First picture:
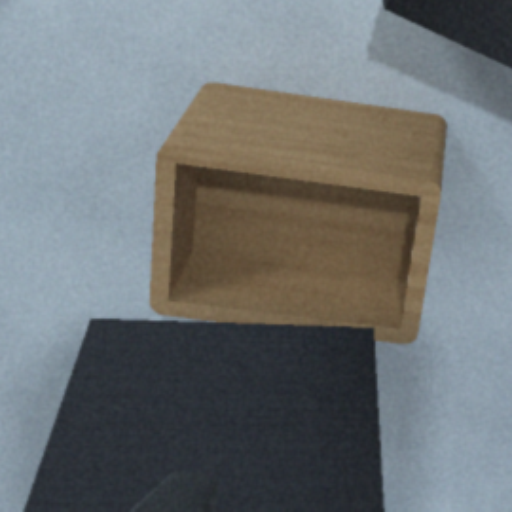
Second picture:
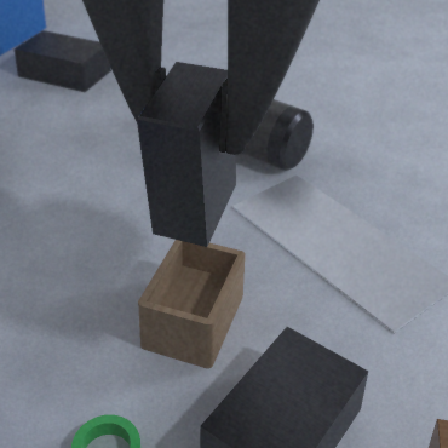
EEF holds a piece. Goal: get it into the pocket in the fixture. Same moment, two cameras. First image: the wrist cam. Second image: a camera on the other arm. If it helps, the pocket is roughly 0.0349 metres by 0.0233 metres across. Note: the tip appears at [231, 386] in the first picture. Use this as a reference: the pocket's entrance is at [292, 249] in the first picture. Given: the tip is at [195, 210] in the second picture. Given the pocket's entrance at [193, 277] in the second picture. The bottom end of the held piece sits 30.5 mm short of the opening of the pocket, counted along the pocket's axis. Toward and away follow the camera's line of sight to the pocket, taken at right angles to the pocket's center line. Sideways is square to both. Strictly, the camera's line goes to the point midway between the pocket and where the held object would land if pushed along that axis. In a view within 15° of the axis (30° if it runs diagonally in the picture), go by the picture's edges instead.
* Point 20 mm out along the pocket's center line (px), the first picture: [264, 334]
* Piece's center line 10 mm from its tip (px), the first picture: [223, 449]
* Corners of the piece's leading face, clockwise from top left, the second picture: [187, 177], [233, 187], [205, 246], [155, 234]
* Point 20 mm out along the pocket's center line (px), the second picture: [193, 235]
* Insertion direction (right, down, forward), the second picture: [-0.01, 0.85, 0.53]
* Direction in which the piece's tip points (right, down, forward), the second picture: [0.05, 0.77, 0.64]
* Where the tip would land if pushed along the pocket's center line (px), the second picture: [195, 274]
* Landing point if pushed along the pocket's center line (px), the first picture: [280, 247]
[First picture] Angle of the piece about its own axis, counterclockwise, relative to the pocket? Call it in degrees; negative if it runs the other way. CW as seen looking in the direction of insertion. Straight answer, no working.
0
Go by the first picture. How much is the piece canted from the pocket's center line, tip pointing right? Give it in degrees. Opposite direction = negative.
-8
